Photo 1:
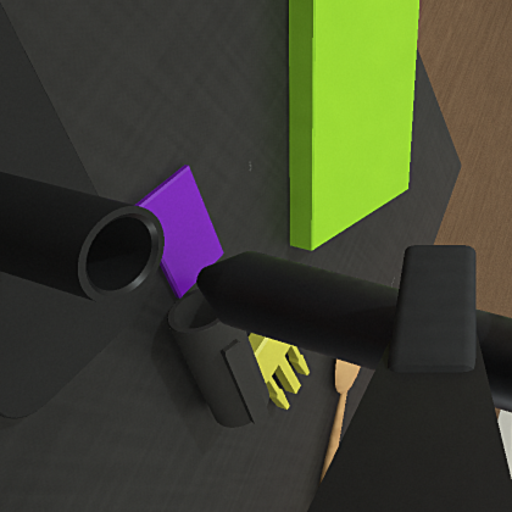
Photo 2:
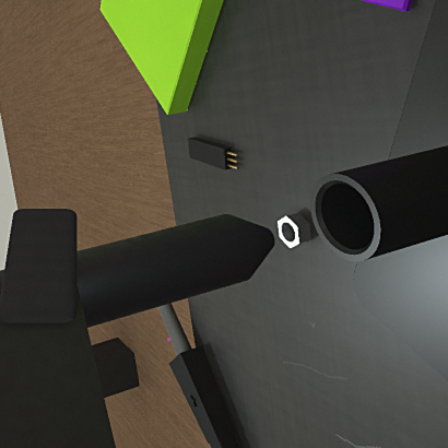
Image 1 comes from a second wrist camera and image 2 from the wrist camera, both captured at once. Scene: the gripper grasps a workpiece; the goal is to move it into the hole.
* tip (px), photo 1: [205, 277]
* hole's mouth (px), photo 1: [124, 254]
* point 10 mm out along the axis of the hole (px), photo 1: [172, 268]
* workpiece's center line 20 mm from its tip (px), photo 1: [314, 308]
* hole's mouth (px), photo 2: [342, 217]
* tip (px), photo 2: [268, 237]
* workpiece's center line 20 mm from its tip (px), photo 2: [166, 265]
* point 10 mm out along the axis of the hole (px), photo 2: [298, 229]
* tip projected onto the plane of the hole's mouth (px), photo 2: [342, 217]
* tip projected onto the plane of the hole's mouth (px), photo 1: [124, 254]
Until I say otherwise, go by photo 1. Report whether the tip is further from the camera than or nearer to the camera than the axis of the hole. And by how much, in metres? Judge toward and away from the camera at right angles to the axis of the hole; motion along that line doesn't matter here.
0.0000 m
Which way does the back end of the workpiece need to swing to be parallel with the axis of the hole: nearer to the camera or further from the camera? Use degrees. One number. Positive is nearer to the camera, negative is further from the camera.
0
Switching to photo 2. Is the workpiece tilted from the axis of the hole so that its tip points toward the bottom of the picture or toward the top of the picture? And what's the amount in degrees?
0 degrees
